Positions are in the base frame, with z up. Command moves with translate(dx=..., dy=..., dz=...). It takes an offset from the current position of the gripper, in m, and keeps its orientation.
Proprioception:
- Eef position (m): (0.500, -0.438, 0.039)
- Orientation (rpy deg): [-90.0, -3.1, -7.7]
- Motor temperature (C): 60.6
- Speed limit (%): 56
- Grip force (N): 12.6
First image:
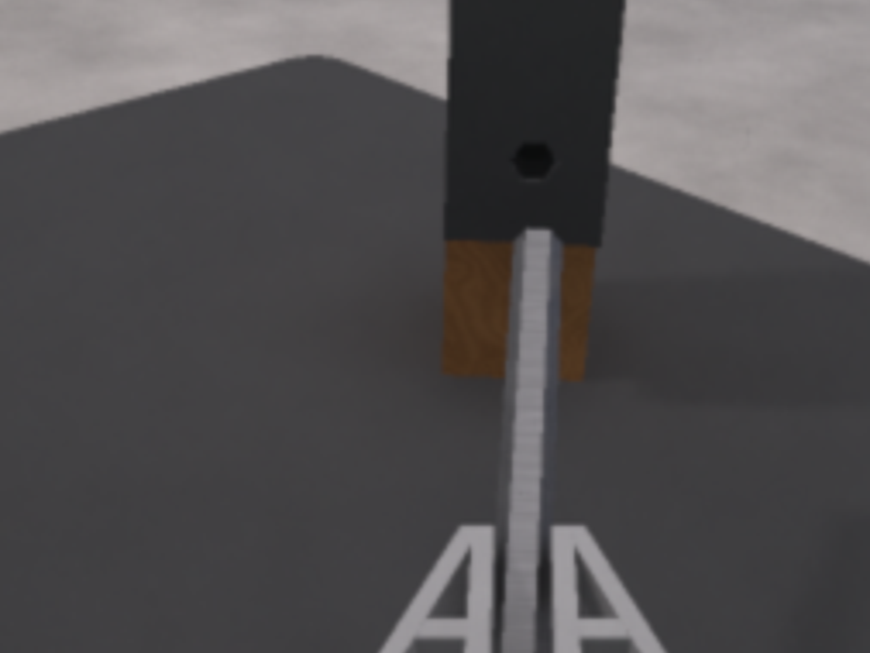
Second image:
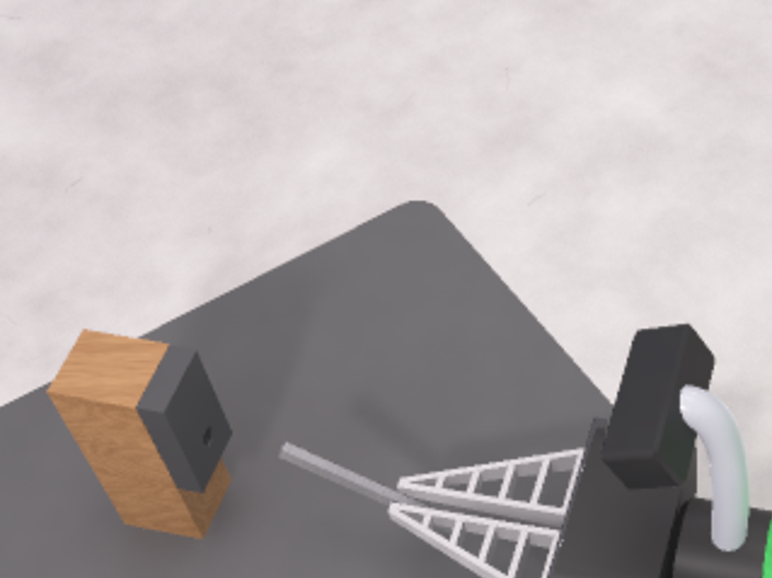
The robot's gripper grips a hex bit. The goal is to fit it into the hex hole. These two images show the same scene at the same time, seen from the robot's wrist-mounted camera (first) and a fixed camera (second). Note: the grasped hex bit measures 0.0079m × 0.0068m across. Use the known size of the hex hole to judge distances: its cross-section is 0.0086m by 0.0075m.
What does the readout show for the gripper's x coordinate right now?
0.500
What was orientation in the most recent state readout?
[-90.0, -3.1, -7.7]
